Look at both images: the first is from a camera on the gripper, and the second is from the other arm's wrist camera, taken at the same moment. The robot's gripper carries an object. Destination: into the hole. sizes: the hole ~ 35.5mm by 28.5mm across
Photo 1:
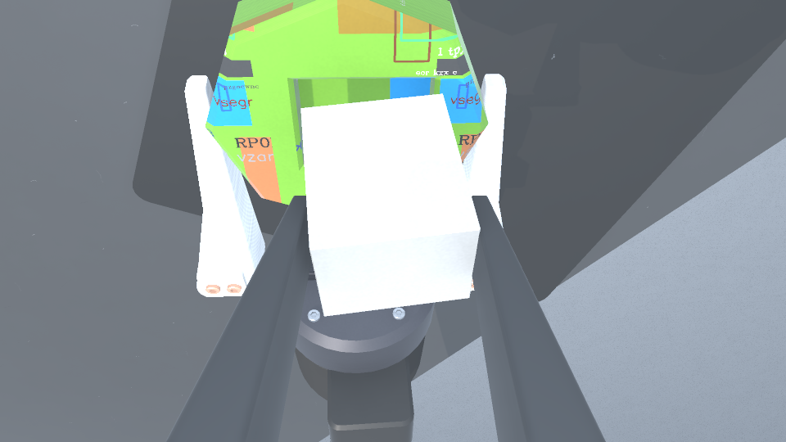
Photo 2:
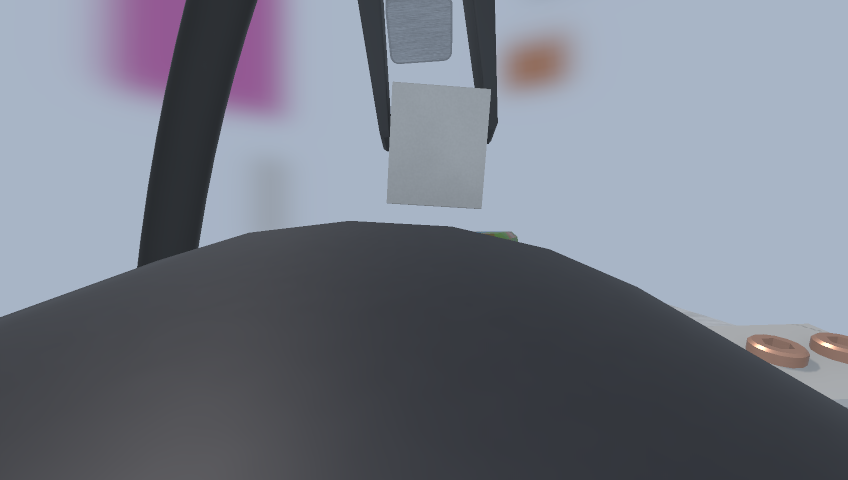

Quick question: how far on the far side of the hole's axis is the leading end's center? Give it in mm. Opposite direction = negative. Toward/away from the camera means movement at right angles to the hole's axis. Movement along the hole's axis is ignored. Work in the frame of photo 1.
-4.2

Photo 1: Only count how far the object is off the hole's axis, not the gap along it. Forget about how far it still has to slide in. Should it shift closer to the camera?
No

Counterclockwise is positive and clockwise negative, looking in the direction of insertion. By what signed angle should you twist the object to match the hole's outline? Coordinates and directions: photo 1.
-2°

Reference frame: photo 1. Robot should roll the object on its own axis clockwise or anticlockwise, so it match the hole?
clockwise

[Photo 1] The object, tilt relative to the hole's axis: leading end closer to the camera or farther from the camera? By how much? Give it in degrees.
Closer, 5°

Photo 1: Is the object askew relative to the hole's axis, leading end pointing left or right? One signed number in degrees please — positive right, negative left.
-5
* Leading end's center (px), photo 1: [374, 140]
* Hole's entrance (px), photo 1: [365, 126]
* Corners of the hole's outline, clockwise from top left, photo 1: [292, 82], [435, 80], [428, 165], [303, 167]
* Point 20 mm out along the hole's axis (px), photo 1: [366, 178]
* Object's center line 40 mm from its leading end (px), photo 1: [396, 274]
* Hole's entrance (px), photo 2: [427, 234]
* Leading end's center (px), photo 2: [432, 205]
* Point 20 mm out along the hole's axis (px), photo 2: [425, 180]
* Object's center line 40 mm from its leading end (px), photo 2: [438, 97]
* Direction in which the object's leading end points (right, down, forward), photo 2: [-0.06, 0.99, 0.12]
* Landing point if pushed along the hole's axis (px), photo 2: [432, 233]
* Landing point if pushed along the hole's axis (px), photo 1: [373, 113]

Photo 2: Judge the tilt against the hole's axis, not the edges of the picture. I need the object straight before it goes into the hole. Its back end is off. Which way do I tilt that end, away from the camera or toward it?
Away from the camera.
